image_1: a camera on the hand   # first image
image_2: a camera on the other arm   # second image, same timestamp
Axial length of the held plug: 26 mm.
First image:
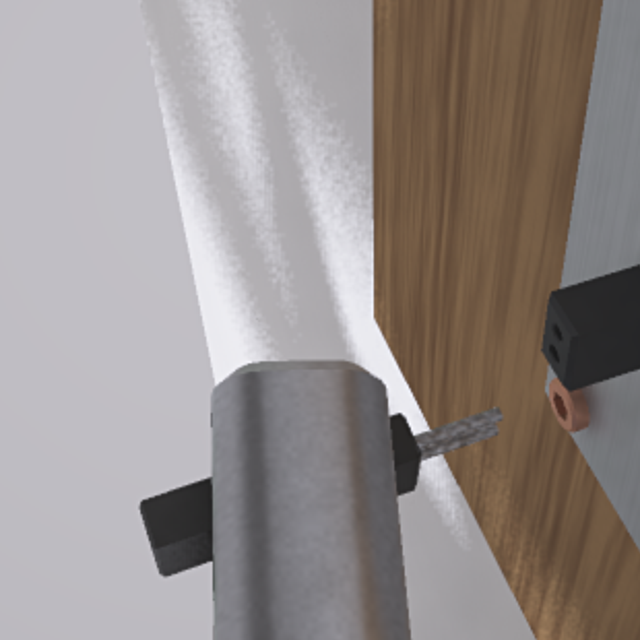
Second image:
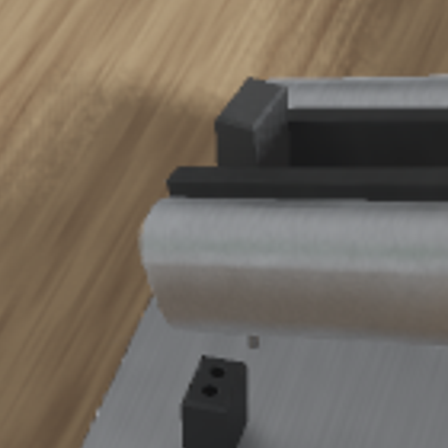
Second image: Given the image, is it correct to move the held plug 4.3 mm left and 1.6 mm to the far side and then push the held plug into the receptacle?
Not yet. Turn the held plug 10 deg counterclockwise, as seen from its tail end. Then make that move, and guide it straight in.
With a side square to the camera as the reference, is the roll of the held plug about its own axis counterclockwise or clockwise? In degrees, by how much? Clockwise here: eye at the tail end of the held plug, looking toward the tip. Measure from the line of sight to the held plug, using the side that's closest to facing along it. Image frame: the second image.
Unclear from this view: probably between 36 deg clockwise and 8 deg clockwise. A closer look or another angle would help.
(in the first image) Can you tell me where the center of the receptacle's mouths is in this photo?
[555, 343]
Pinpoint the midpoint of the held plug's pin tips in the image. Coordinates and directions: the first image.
[498, 420]
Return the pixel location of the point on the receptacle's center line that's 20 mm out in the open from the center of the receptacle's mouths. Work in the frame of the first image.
[303, 423]
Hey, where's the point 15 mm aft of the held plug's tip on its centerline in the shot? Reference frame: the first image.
[300, 488]
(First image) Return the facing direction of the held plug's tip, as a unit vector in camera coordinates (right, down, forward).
[0.95, -0.29, 0.15]
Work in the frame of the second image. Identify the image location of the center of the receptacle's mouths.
[214, 380]
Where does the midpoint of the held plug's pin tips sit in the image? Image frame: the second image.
[259, 335]
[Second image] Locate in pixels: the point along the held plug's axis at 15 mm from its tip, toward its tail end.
[255, 207]
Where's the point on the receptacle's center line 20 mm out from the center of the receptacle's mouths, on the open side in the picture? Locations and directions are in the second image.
[206, 210]
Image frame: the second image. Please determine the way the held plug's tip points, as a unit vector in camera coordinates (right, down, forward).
[0.07, 0.66, 0.75]
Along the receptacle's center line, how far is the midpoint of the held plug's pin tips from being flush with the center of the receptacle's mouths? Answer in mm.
6.8 mm
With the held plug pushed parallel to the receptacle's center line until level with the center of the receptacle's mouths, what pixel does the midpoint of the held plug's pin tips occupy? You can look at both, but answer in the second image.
[260, 390]
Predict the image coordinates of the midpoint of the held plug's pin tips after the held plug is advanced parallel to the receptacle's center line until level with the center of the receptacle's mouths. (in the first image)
[584, 392]
